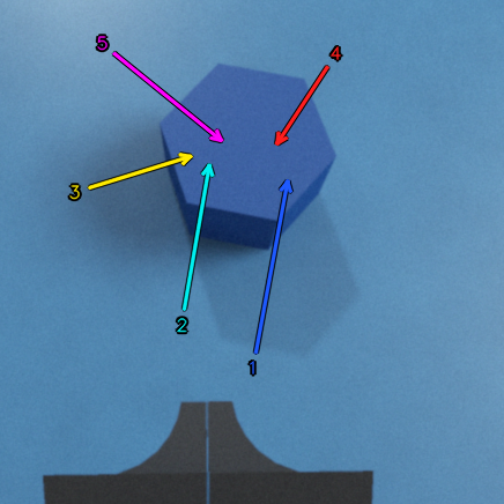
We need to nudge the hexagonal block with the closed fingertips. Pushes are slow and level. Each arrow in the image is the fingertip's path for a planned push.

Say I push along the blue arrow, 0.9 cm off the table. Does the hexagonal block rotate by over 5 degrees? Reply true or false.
true
